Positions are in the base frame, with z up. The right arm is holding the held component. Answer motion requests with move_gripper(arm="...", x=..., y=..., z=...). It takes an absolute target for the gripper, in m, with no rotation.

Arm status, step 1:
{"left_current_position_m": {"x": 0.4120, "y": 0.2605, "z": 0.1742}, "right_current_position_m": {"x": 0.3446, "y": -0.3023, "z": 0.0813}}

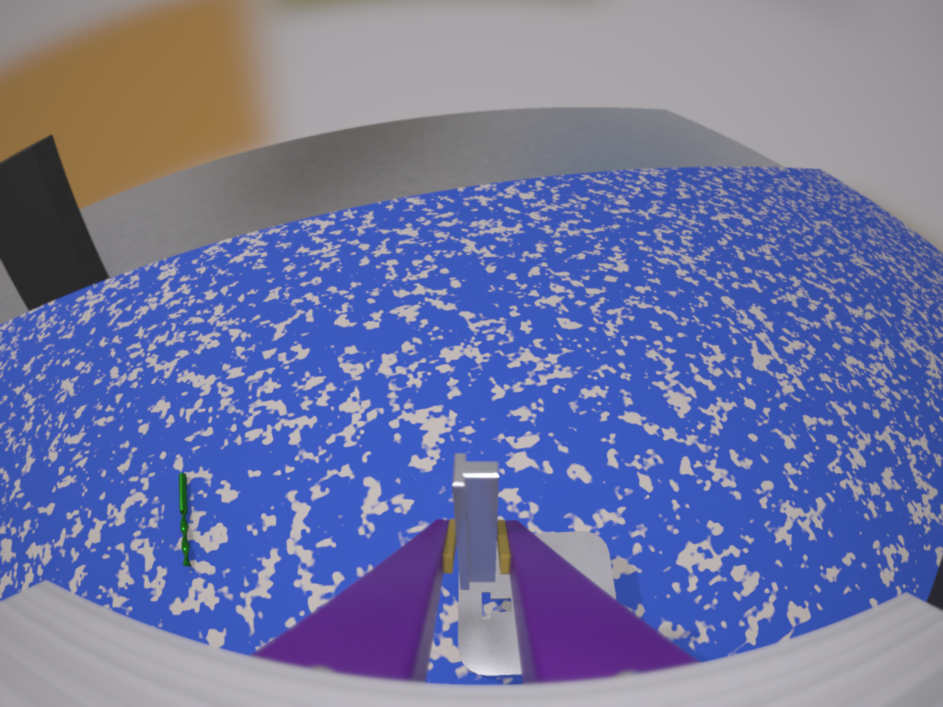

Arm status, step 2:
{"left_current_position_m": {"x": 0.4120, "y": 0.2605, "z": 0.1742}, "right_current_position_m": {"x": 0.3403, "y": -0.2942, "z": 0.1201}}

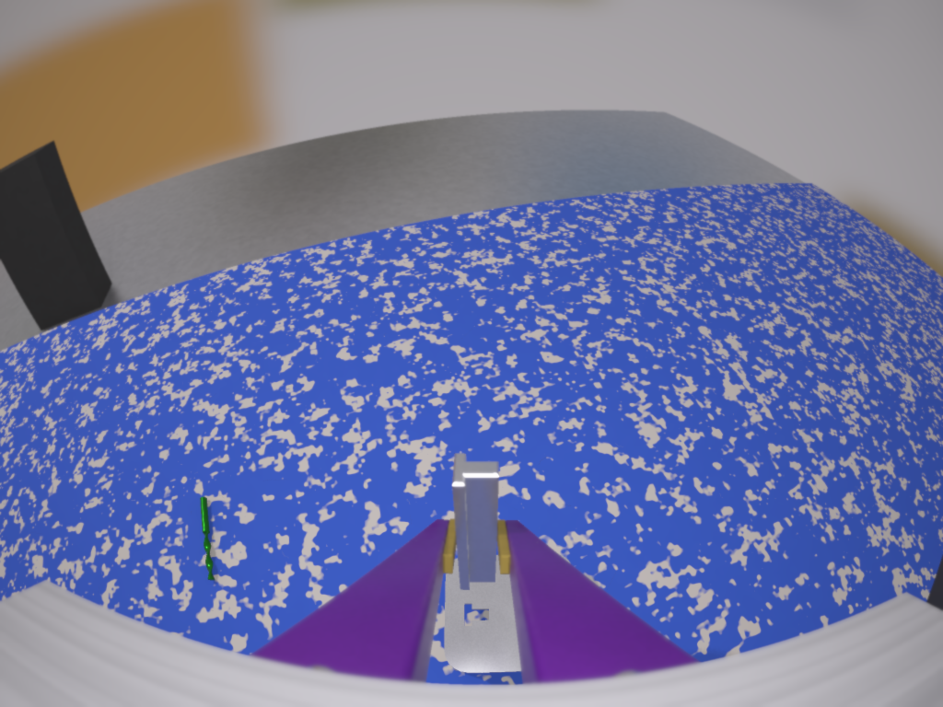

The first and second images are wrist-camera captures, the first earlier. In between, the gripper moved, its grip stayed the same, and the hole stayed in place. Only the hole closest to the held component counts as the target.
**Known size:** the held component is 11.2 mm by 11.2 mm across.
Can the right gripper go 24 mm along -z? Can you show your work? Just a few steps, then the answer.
Now at {"x": 0.3403, "y": -0.2942, "z": 0.1201}
Move by {"x": 0.0000, "y": 0.0000, "z": -0.0240}
x: 0.3403 + 0.0000 = 0.3403
y: -0.2942 + 0.0000 = -0.2942
z: 0.1201 - 0.0240 = 0.0961
So: move_gripper(arm="right", x=0.3403, y=-0.2942, z=0.0961)

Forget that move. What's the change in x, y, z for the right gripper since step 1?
{"x": -0.0043, "y": 0.0081, "z": 0.0388}
